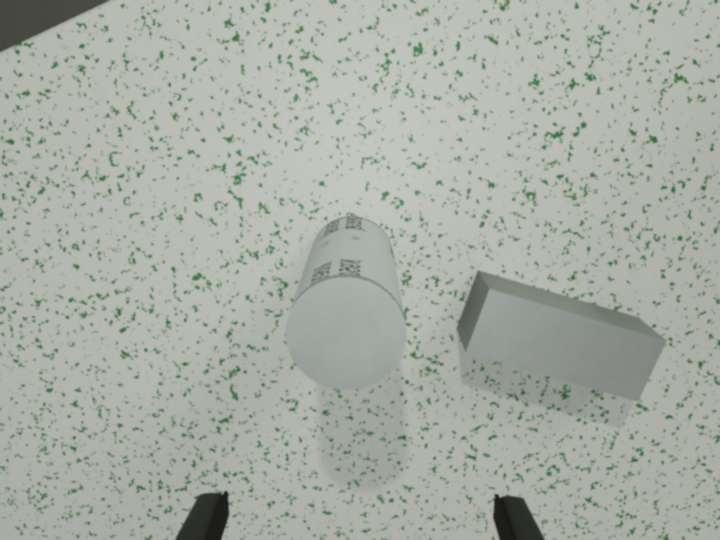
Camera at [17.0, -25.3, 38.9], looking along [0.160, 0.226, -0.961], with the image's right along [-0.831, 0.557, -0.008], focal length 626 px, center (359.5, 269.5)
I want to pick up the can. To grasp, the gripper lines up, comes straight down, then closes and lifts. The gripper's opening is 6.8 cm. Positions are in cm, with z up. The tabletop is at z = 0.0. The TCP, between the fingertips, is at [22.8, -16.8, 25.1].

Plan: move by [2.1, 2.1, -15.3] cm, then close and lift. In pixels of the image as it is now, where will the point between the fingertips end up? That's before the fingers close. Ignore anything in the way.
[351, 361]

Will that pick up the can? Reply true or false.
false
